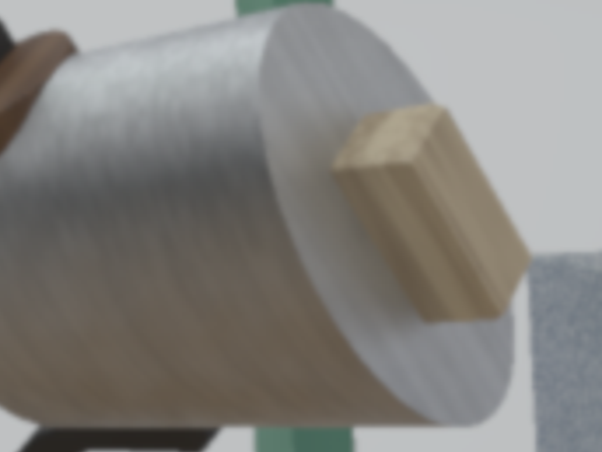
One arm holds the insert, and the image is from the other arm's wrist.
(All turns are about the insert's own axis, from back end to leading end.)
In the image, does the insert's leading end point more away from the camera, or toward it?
Toward
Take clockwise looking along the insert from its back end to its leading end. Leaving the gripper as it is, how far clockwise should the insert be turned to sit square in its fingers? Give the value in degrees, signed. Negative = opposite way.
-4.4
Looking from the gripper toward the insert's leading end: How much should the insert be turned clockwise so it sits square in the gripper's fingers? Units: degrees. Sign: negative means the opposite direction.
-4.4
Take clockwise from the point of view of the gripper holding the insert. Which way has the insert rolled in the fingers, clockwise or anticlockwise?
Clockwise
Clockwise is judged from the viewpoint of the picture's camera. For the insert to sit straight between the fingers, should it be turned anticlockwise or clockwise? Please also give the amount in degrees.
4.4 deg clockwise
